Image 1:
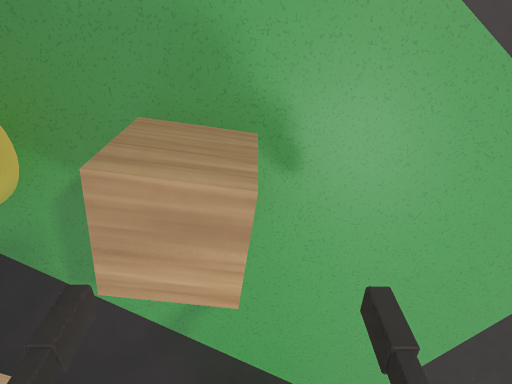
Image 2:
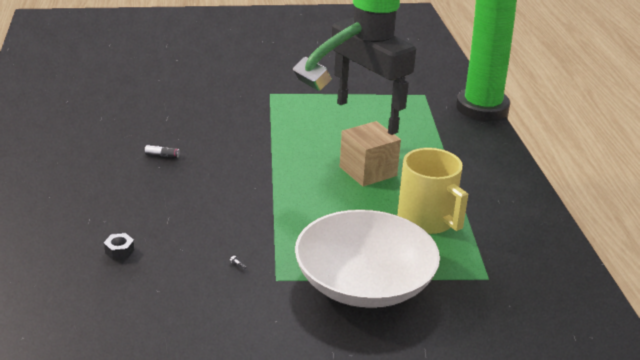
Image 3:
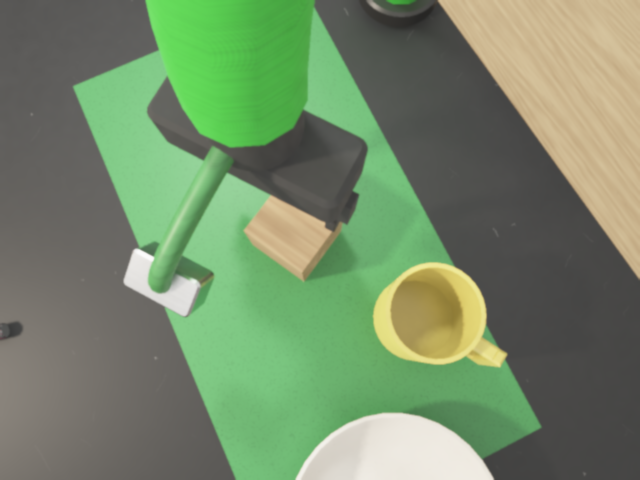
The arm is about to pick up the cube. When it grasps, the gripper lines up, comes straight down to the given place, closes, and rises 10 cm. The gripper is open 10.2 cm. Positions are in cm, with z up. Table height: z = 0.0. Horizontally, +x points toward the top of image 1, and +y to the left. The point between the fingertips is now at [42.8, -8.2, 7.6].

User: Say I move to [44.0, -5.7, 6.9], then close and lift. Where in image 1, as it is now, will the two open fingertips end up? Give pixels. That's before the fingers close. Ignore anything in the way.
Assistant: [32, 258] and [297, 260]

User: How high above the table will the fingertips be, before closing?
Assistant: 6.9 cm

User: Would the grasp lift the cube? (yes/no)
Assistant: no

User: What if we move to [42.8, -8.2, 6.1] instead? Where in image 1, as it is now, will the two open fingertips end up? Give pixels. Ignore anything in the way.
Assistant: [111, 269] and [351, 270]

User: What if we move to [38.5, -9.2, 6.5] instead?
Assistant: [149, 342] and [360, 343]
